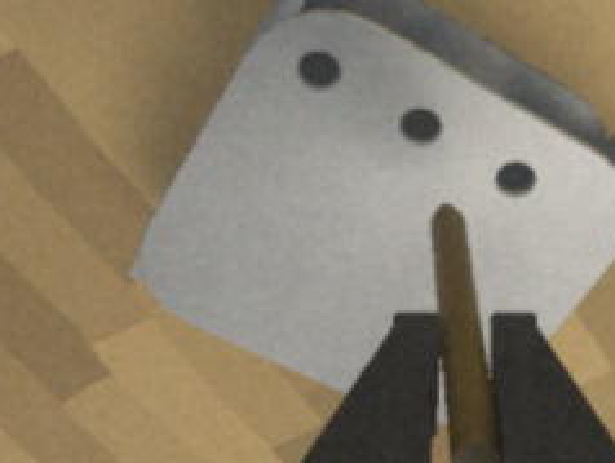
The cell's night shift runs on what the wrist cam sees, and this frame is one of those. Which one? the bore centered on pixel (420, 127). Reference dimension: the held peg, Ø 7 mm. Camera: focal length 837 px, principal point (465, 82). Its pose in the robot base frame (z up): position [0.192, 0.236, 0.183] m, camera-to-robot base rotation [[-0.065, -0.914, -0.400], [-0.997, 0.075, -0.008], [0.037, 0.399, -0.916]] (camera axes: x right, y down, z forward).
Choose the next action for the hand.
Swing the held peg's rear end 2.8 degrees left, pivoting on its tip. Move the held peg 5 mm left and 12 mm toward the camera. Then slide it straight in.

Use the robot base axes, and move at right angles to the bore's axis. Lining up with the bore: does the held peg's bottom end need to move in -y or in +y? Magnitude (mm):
+y, 4 mm

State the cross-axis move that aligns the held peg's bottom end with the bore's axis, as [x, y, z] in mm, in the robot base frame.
[12.1, 4.3, 0.0]

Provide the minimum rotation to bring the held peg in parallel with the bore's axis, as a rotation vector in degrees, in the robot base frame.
[-3, 0, 0]

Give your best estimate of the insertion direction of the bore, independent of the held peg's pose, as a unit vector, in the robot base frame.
[0.00, 0.00, -1.00]

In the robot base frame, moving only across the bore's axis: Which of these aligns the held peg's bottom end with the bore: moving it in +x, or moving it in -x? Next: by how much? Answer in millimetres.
+x, 12 mm
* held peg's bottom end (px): (446, 211)
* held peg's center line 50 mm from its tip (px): (468, 396)
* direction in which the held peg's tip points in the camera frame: [-0.09, -0.39, 0.91]
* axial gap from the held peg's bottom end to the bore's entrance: 14 mm
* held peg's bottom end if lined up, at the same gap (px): (419, 160)
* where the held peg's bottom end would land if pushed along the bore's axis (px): (445, 176)
